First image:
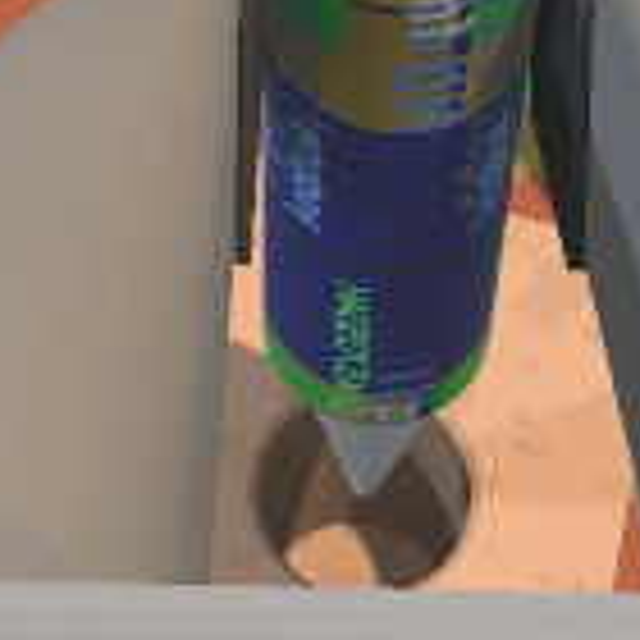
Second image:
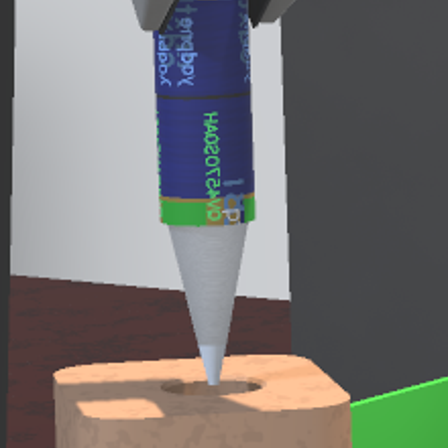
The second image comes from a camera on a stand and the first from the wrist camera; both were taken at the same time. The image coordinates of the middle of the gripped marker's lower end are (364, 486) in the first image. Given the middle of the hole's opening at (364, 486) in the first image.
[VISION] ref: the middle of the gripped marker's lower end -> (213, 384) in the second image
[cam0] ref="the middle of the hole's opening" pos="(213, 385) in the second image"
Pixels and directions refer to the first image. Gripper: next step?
It's lined up and straight, so push it straight in.
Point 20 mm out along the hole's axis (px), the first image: (371, 385)
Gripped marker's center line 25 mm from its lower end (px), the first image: (374, 358)
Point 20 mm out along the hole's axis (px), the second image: (210, 284)
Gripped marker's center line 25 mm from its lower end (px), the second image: (209, 258)
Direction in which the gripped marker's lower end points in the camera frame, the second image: [0.04, 1.00, 0.08]
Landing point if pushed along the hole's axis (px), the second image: (213, 385)
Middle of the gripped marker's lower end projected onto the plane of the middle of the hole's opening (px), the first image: (364, 487)
